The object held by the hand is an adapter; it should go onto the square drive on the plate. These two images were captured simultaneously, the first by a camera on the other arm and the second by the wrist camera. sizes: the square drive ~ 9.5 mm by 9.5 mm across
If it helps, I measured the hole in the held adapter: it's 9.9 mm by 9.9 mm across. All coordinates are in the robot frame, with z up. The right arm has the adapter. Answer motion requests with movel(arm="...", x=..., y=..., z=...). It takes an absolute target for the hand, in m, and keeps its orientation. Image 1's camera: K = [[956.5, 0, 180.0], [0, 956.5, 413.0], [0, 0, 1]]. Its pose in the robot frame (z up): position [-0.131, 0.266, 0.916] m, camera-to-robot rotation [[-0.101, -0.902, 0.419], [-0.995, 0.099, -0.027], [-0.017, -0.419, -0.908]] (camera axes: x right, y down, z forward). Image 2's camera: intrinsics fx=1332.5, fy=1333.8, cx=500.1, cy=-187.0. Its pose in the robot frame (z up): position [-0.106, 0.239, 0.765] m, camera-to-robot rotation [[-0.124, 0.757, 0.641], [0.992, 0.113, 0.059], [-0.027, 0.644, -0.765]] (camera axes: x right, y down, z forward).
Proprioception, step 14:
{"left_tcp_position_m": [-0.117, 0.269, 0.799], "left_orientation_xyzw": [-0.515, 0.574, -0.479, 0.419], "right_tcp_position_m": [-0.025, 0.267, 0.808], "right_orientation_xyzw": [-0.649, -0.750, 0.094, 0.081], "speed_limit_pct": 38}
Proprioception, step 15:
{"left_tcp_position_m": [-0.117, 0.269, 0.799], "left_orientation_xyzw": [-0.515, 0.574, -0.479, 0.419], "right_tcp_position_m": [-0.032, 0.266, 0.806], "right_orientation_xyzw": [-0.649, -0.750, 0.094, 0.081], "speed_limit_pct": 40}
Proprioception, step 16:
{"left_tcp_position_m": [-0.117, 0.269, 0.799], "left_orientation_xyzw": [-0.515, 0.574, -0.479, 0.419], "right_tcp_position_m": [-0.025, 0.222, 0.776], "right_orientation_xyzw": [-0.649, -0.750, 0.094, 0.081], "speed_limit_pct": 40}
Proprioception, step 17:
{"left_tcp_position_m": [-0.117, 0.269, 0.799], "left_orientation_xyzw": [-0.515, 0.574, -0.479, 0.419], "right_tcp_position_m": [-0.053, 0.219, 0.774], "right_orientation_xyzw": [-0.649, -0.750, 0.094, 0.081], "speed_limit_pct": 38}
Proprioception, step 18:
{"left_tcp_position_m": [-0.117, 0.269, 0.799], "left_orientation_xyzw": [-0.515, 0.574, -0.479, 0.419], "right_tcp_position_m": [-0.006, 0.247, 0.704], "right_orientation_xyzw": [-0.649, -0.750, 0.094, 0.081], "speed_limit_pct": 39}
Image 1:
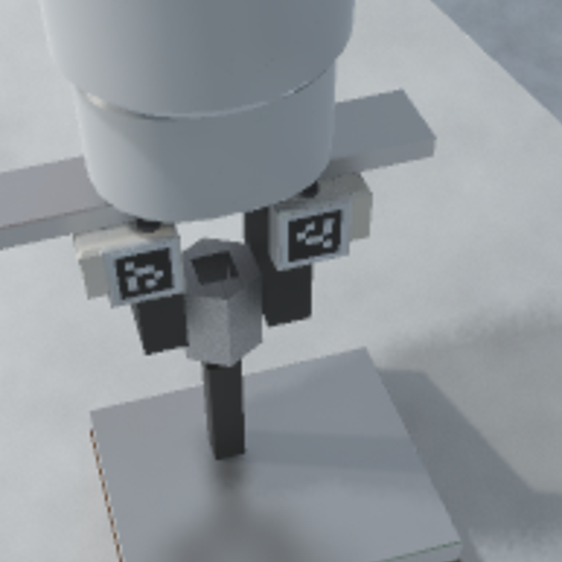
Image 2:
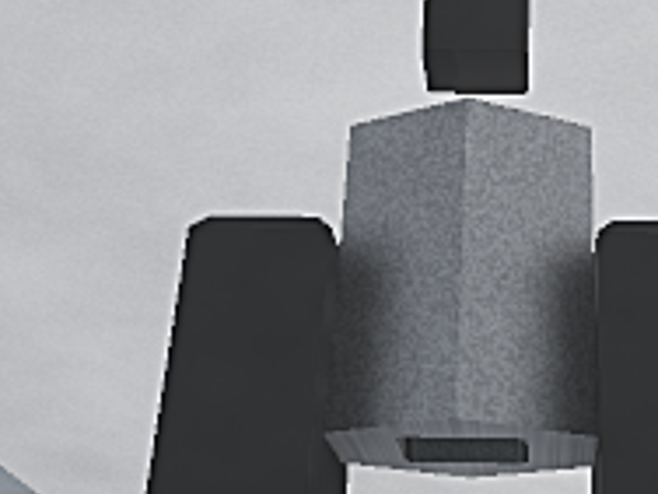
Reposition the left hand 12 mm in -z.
movel(arm="left", x=-0.117, y=0.269, z=0.787)
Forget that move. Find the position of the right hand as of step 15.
[-0.032, 0.266, 0.806]
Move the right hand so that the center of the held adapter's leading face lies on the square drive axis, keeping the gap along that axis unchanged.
movel(arm="right", x=-0.006, y=0.247, z=0.704)
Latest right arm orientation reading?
[-0.649, -0.750, 0.094, 0.081]
